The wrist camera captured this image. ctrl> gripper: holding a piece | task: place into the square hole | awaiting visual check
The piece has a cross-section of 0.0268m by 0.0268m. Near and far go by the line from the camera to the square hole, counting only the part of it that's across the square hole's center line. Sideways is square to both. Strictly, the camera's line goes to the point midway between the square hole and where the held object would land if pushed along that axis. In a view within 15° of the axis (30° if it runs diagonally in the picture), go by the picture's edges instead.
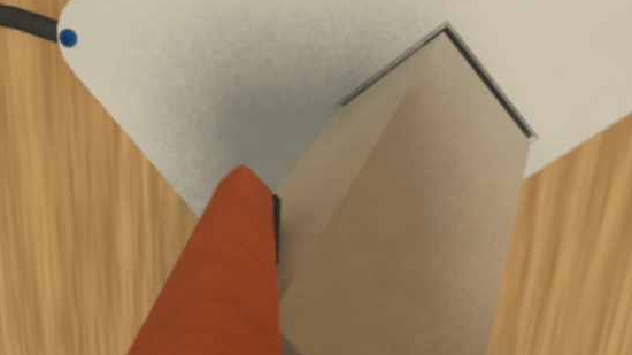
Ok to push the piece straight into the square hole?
Yes. It's lined up and straight, so guide it straight in.
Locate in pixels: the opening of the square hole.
(433, 121)
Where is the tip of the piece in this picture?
(431, 125)
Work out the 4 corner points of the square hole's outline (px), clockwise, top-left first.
(340, 106), (446, 26), (532, 137), (422, 208)
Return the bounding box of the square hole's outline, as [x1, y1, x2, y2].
[340, 26, 532, 208]
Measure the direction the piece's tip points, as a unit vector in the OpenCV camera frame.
[0.29, -0.41, 0.86]
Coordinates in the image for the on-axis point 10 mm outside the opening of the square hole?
(424, 139)
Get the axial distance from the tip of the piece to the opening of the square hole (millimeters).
2.5 mm
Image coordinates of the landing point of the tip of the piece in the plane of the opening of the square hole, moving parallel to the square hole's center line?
(434, 121)
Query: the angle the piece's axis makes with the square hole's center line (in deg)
0.3°
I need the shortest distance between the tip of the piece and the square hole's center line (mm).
0.1 mm
